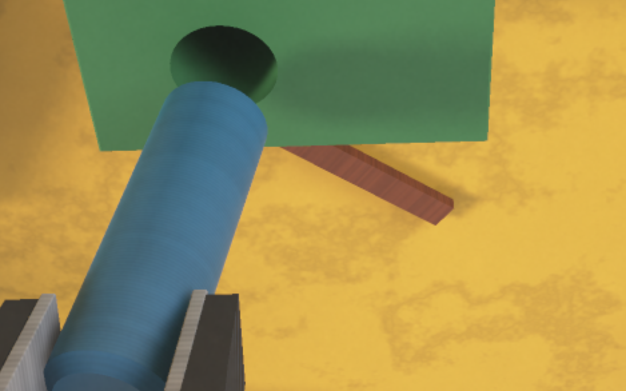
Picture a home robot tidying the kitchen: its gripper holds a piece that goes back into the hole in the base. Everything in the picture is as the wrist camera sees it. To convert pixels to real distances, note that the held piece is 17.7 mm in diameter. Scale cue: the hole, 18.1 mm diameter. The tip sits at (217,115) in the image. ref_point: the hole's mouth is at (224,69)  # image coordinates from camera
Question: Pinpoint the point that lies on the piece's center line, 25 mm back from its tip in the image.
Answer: (175,222)

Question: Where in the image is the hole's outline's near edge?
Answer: (230,26)

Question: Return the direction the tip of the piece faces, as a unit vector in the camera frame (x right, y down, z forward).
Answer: [0.14, -0.66, 0.74]

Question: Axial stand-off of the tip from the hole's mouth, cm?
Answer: 0.75 cm

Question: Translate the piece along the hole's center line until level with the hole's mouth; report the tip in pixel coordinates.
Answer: (221,87)

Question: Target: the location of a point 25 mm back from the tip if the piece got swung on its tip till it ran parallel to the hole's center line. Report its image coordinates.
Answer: (203,223)

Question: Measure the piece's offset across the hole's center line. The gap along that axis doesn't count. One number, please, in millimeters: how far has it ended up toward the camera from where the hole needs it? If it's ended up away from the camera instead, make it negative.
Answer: -3.9 mm

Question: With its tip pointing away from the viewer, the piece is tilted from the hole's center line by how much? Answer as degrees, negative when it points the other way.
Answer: -2

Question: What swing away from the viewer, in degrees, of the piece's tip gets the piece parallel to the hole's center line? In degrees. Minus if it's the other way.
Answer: 2

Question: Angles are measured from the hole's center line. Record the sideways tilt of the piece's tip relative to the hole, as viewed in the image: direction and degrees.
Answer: Right, 9°

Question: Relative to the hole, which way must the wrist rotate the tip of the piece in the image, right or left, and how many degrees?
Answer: Left, 9 degrees

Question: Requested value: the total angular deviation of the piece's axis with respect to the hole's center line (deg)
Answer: 10 degrees
